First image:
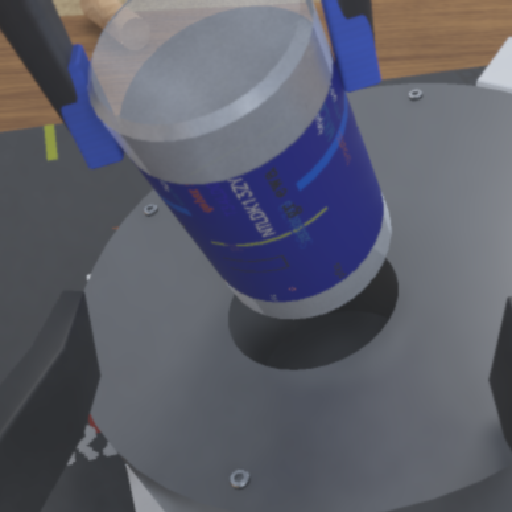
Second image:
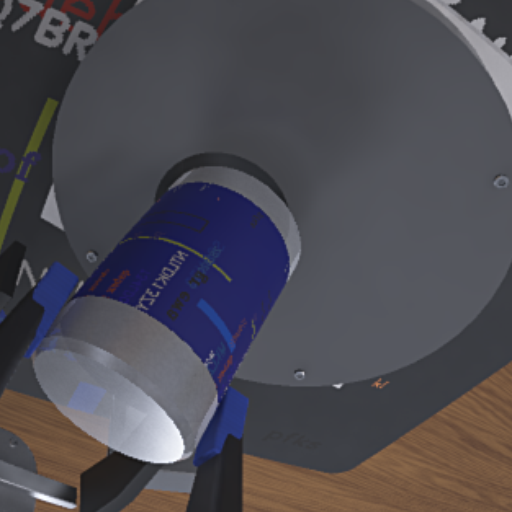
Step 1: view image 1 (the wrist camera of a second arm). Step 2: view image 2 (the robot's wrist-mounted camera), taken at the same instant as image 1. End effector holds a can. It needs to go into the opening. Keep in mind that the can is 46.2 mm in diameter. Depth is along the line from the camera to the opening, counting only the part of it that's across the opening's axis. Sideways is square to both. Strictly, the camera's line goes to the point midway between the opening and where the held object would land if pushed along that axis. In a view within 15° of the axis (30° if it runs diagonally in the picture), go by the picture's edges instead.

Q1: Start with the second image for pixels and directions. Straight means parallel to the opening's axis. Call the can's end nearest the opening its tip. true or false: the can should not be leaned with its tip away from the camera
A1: false
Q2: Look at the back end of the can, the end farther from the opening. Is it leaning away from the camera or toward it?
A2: Away
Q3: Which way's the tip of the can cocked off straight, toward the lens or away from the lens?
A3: Toward
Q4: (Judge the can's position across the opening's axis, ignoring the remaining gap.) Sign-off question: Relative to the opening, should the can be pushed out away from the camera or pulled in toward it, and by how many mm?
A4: Out away from the camera, 6.8 mm
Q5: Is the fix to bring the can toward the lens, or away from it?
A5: Away from the lens, 6.8 mm.
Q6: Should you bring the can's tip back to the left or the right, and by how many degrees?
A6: The left, 8.2°
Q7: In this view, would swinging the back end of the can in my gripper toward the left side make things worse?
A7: Yes
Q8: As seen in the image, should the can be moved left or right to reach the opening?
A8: Left
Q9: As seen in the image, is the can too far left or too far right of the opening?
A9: Too far right
